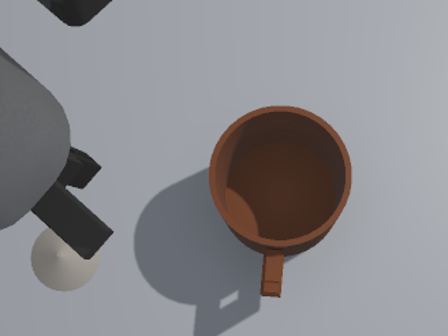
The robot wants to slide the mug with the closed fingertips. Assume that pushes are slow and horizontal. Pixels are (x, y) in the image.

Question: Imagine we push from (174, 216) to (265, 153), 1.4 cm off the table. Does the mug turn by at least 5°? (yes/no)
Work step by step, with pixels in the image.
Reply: In the image, it goes mostly right.
The center of mass is at (279, 198).
The push's line passes above the center of mass.
Pushing right, above the center of mass, turns it clockwise.
Answer: yes
